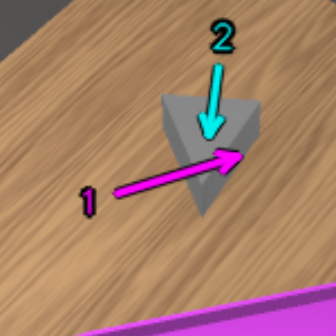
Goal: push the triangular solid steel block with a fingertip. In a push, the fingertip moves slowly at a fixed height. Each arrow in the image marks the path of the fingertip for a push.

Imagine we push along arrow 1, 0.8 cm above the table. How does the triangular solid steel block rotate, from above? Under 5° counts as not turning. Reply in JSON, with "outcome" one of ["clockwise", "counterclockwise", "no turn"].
{"outcome": "counterclockwise"}
